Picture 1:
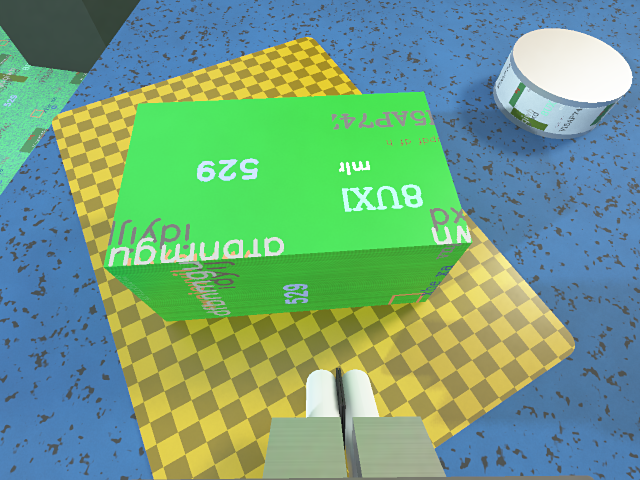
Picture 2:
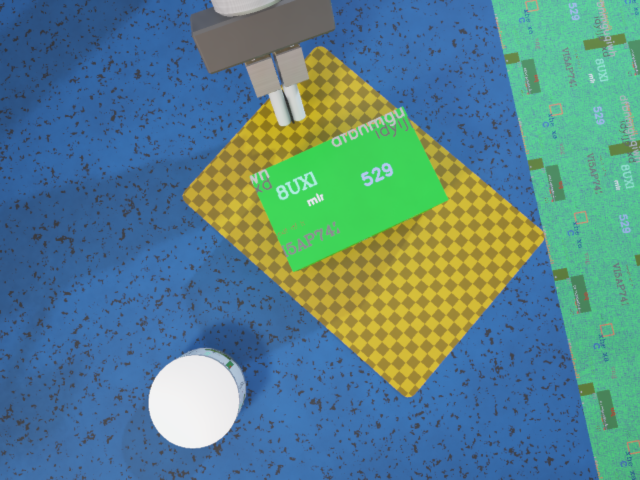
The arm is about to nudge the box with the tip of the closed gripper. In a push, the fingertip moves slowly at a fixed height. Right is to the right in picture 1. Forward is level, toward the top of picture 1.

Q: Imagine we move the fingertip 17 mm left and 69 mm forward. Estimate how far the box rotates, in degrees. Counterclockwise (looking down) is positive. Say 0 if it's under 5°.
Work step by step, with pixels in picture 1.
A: The push goes from (337, 390) to (302, 252).
In picture 1, it goes mostly up.
The center of mass is at (291, 209). Projected to the push's height, it's at (292, 214).
The push's line passes through the center of mass.
Pushing up, through the center of mass, slides it with almost no turn.
Answer: 0

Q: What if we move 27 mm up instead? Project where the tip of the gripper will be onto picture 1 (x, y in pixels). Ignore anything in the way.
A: (342, 381)

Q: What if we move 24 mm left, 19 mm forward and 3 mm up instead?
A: (285, 345)

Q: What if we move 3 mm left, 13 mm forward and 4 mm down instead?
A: (330, 362)

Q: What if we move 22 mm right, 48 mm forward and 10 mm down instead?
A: (375, 296)

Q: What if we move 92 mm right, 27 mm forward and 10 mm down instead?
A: (515, 336)

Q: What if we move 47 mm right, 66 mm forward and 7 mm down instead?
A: (418, 264)
